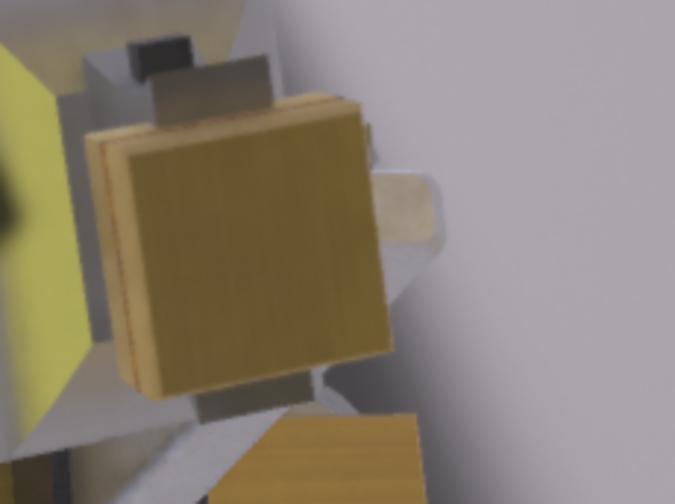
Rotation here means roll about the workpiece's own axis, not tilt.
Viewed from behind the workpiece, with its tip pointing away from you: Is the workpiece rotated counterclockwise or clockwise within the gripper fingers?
Clockwise

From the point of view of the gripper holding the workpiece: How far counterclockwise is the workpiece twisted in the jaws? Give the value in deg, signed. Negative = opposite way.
-11

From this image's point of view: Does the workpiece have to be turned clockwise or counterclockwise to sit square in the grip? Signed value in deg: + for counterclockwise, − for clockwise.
-11

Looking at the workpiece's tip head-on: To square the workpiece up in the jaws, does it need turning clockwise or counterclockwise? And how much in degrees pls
Clockwise, 11°
